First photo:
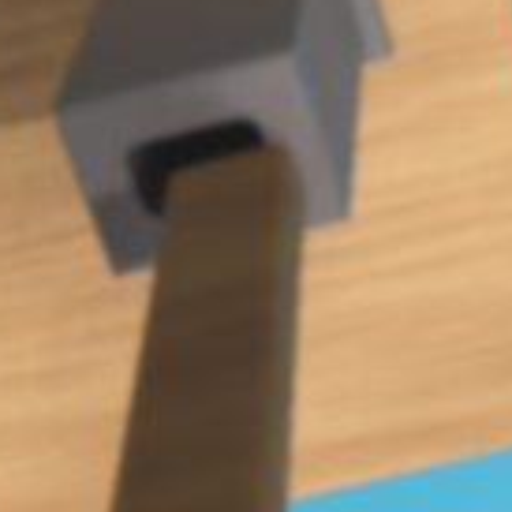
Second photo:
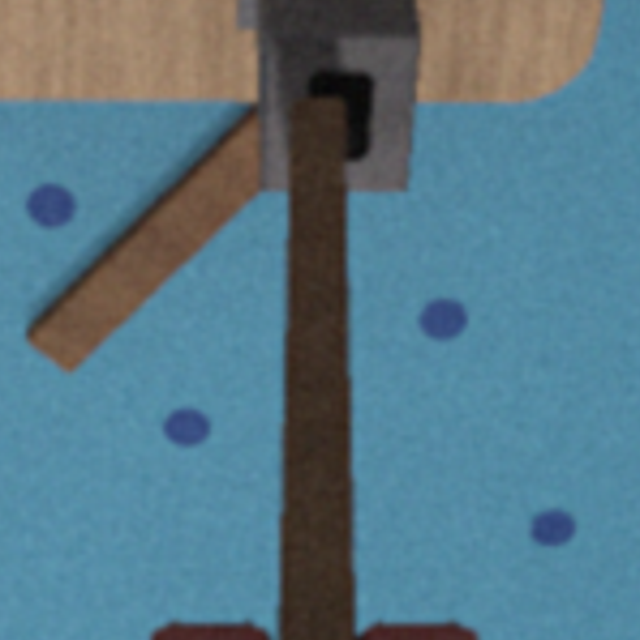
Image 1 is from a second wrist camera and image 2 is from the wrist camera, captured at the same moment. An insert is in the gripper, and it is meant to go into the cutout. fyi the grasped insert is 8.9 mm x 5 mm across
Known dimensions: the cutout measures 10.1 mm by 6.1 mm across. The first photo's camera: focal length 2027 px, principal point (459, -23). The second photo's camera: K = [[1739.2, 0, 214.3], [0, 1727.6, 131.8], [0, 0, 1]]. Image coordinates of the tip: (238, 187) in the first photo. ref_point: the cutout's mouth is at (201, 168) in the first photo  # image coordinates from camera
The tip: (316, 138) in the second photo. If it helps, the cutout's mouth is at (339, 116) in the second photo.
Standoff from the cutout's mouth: 0 mm
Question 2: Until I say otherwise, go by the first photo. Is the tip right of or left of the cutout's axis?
Right
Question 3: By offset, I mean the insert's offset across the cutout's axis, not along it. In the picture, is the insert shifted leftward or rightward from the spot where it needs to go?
It's shifted rightward.
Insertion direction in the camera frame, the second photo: [0.00, -0.57, 0.82]
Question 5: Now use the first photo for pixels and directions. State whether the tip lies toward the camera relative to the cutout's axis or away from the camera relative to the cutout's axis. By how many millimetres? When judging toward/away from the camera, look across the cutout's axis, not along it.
Away, 1 mm
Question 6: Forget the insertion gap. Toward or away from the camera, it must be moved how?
Toward the camera
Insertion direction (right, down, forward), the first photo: [-0.01, -0.36, 0.93]
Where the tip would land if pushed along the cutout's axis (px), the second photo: (316, 136)
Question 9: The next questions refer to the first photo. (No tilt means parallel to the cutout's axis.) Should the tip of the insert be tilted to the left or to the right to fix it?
The tip should be tilted to the right.
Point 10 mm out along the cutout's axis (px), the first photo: (184, 236)
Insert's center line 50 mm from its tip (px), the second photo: (315, 565)
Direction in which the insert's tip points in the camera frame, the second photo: [0.05, -0.58, 0.81]
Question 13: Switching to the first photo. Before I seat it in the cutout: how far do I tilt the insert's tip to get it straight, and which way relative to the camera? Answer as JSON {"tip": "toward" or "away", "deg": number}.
{"tip": "away", "deg": 2}
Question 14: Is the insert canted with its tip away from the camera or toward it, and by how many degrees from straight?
Tip toward the camera, 2°
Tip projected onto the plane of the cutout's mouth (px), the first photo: (239, 185)
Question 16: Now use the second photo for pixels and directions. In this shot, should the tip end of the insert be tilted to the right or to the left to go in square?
It should be tilted to the left.
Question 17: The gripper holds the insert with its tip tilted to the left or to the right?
The tip is tilted to the right.
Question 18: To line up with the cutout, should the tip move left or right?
Right
